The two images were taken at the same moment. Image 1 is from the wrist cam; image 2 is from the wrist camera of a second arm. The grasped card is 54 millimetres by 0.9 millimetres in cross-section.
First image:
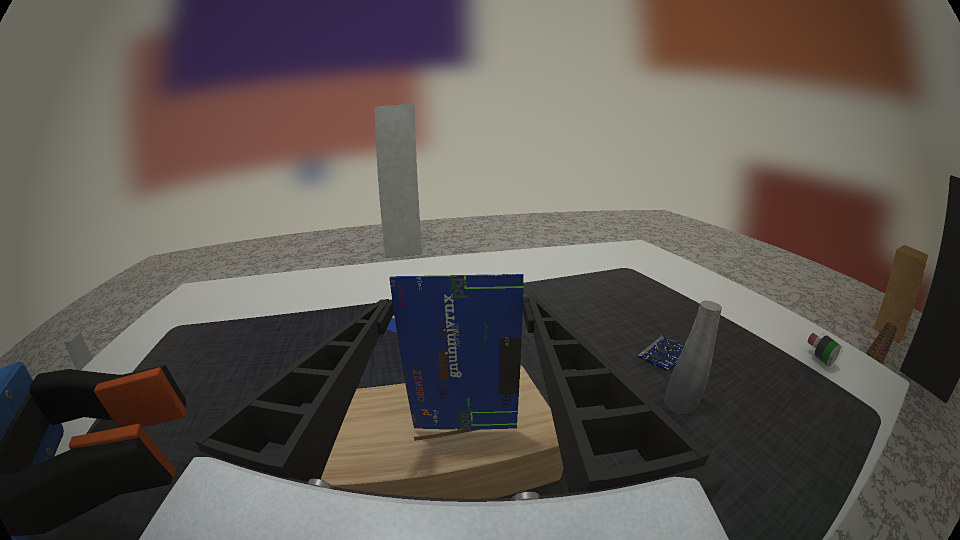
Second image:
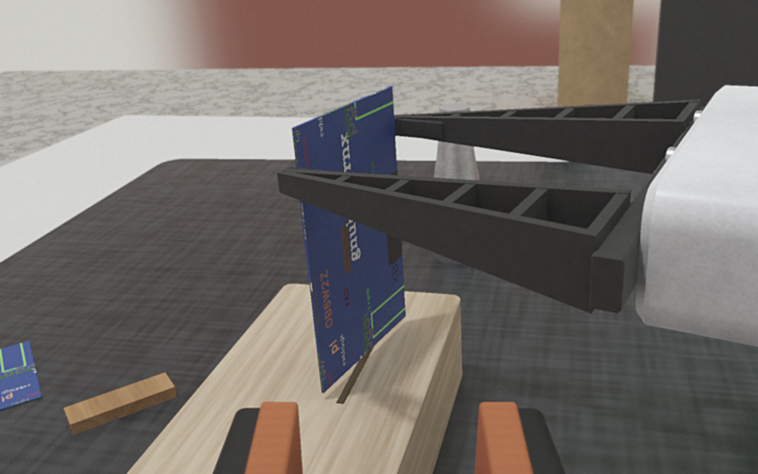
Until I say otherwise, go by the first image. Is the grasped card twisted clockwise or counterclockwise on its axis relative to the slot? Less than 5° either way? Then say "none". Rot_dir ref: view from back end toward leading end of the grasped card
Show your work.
Across its leading end, its midline runs from (416, 428) to (514, 428)
Matched to the slot, that would run from (416, 437) to (511, 419)
So it's rolled about 15° clockwise
=> clockwise
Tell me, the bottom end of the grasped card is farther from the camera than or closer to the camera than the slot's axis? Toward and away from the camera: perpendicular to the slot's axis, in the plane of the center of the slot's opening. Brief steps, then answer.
The first image: leading end at (465, 429), slot at (466, 430)
The second image: leading end at (367, 351), slot at (364, 355)
Let g be the gap along the axis, d the offset away from the first image's camera, and s the offset to the right in the first image
s ≈ -0.7 mm
In the first image it looks 0.5 mm out along the axis: 0.68 g + 0.73 d = 0.5
In the second image it looks 0.9 mm across the axis (right is positive): -0.87 d + 0.49 s = 0.9
Solving: g = 2.3 mm, d = -1.4 mm
=> closer
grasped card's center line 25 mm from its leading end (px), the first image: (462, 394)
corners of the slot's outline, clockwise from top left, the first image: (414, 436), (515, 417), (517, 421), (414, 440)
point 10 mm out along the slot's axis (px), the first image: (465, 417)
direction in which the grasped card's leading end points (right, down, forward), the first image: [0.02, 0.94, 0.34]
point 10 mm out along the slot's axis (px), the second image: (362, 330)
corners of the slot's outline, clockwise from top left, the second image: (382, 316), (389, 316), (343, 403), (335, 402)
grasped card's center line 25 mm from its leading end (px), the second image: (361, 286)
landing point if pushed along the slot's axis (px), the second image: (367, 357)
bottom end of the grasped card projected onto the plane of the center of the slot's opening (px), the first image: (465, 432)
